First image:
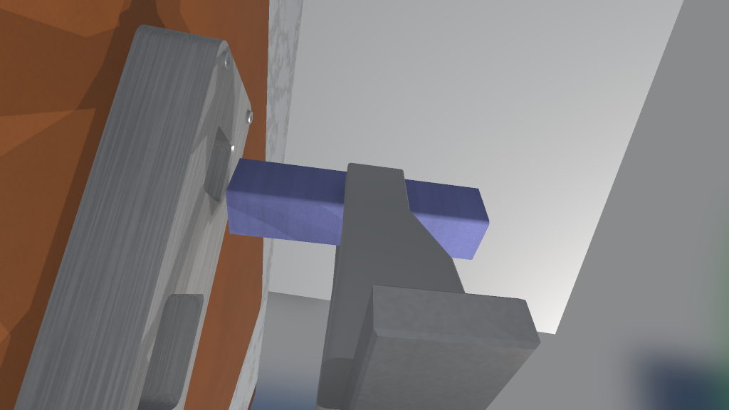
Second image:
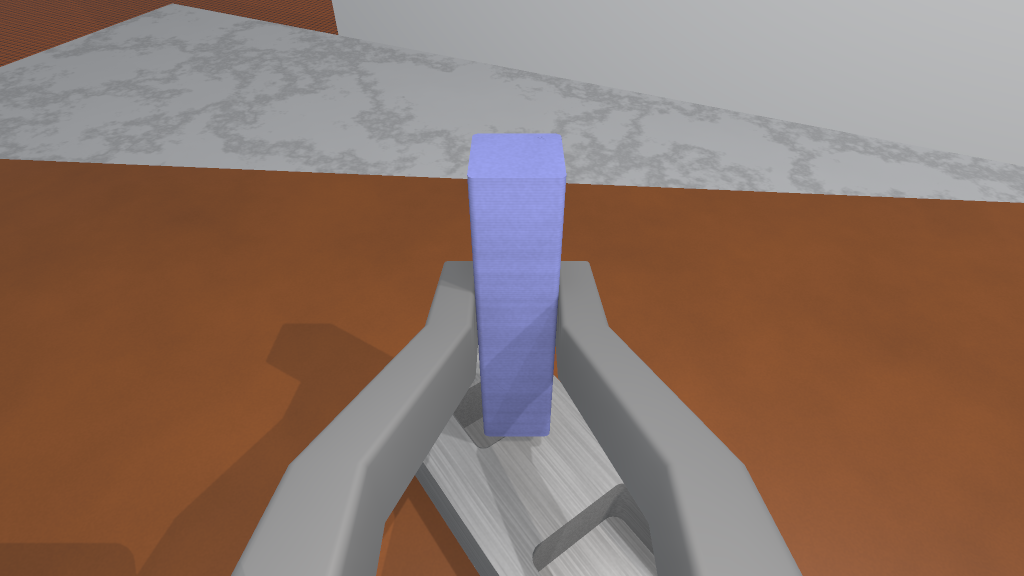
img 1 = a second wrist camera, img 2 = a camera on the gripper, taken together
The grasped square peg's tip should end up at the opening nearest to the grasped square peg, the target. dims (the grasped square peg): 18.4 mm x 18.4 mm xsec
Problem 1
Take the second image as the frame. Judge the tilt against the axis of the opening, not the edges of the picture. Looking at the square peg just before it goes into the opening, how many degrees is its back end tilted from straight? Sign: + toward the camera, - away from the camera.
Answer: -3.0°
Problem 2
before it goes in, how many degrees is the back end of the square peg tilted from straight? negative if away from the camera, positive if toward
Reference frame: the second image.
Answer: -3.0°
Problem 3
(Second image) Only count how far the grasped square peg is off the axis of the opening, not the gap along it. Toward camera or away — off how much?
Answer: 4.5 mm toward the camera.
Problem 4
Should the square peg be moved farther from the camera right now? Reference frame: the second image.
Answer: Yes
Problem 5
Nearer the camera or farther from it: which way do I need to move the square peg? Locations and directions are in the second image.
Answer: Farther from it.
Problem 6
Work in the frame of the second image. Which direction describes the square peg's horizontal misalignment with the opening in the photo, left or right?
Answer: Right
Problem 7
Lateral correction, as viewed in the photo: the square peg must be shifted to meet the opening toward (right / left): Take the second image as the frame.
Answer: Left
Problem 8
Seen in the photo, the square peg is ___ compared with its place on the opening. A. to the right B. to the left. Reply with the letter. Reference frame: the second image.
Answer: A
